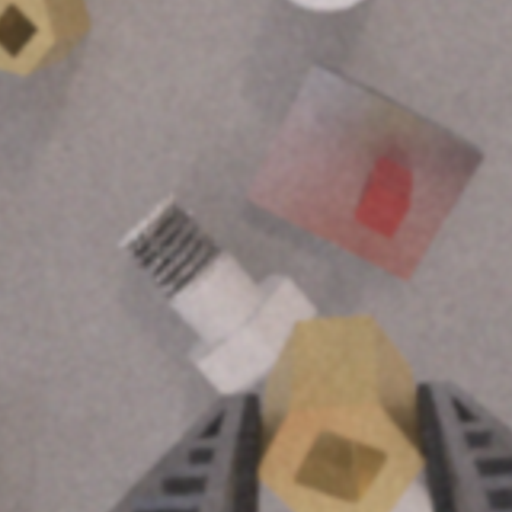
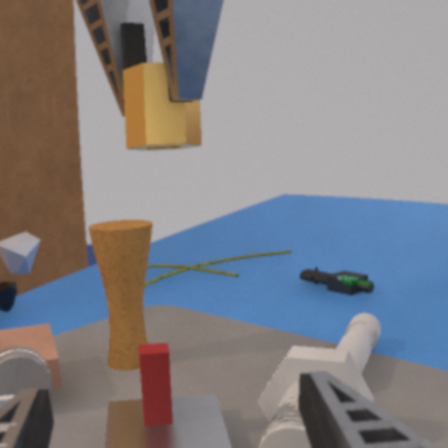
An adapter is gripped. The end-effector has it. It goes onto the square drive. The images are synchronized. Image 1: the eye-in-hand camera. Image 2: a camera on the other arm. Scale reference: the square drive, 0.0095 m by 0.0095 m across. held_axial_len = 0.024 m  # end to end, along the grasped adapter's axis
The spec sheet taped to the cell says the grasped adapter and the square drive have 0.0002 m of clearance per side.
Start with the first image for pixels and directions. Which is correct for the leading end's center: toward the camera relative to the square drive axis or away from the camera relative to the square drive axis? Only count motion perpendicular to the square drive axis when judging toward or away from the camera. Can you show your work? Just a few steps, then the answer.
The first image: leading end at (339, 371), square drive at (382, 211)
The second image: leading end at (164, 147), square drive at (153, 348)
Let g be the gap along the axis, d the offset away from the first image's camera, and s the offset to the right in the first image
s ≈ -2.2 mm
In the first image it looks 25.2 mm out along the axis: 0.32 g + 0.95 d + 0.02 s = 25.2
In the second image it looks 59.1 mm out along the axis: 0.94 g + 0.1 d + 0.31 s = 59.1
Solving: g = 63.0 mm, d = 5.3 mm
=> Away
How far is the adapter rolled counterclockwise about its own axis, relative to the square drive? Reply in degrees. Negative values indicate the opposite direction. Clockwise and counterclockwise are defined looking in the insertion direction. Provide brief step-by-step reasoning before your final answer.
Across its leading end, its midline runs from (281, 348) to (394, 393)
Matched to the square drive, that would run from (282, 347) to (394, 394)
So it's rolled about 1° counterclockwise
=> 1
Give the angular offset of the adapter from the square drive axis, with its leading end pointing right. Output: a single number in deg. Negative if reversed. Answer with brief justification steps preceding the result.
Leading end at (339, 371)
20 mm back along its center line: (340, 449)
If it were straight, that would be at (324, 442)
The difference has a component of 16.3 px right
At about 7.41 px/mm, that's 16.3 / 7.41 = 2.2 mm
Its back end leans asin(2.2 / 20) = 6° that way, so its leading end points left
=> -6
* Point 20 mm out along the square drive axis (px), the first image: (376, 243)
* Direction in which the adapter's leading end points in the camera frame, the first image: [-0.05, -0.54, 0.84]
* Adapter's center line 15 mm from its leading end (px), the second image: (162, 98)
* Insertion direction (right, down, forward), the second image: [0.03, 0.93, 0.37]
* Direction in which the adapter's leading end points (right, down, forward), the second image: [0.04, 0.96, 0.26]
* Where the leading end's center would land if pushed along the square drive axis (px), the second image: (173, 347)
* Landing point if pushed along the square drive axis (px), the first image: (367, 234)
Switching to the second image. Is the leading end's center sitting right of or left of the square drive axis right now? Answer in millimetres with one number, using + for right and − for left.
6.2
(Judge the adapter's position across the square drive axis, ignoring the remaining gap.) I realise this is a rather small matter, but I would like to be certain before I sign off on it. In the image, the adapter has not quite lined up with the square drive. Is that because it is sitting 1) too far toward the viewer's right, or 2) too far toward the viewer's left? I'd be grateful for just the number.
1
